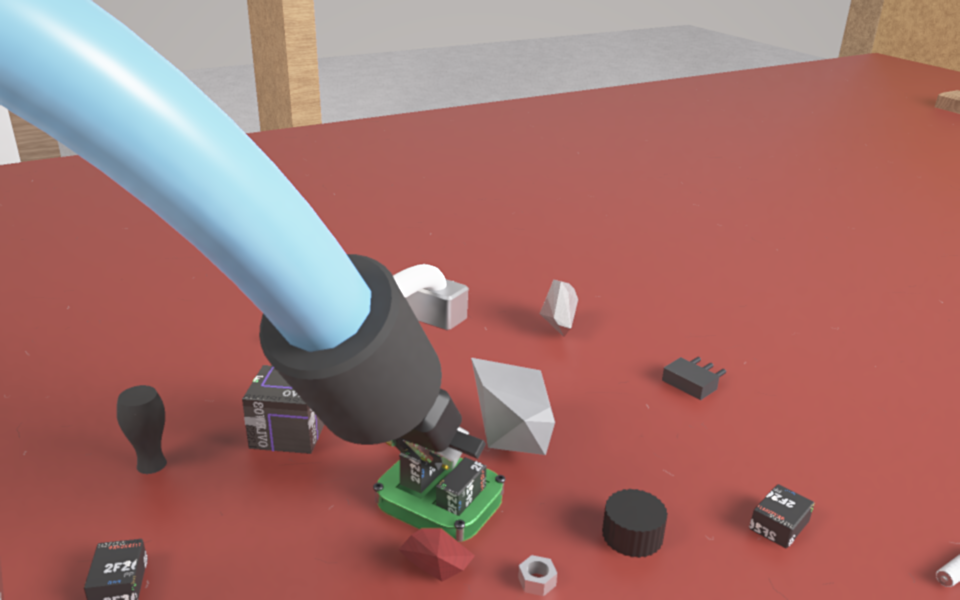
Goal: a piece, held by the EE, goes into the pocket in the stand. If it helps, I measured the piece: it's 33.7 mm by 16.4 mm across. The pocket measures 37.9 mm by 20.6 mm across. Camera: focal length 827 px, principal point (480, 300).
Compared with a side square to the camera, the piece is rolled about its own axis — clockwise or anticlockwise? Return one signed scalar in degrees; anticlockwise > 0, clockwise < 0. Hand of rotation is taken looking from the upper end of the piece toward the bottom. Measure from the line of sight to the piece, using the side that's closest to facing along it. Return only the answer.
-35

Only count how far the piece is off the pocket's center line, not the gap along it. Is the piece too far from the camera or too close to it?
Too close to the camera, by 3.2 mm.

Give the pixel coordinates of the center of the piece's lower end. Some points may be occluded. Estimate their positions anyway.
(425, 475)

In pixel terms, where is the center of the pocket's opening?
(424, 476)

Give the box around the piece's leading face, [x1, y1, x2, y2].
[401, 458, 448, 493]

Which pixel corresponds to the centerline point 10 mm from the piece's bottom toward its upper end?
(425, 463)

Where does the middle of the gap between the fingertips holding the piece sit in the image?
(426, 451)

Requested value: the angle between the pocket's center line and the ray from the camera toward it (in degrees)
50

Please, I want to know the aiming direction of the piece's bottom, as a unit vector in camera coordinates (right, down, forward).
[-0.03, 0.88, 0.47]

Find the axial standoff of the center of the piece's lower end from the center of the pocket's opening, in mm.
3.7

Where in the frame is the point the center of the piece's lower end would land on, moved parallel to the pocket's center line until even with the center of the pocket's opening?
(425, 479)

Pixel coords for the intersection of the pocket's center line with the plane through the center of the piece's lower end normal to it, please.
(424, 472)

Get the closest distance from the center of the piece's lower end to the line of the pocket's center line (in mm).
3.2
